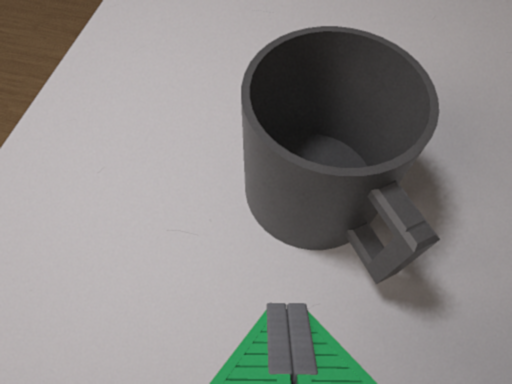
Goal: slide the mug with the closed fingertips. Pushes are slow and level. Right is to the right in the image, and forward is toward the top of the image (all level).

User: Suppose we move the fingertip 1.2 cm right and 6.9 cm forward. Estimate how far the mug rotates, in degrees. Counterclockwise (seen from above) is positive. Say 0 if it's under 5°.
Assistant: -9
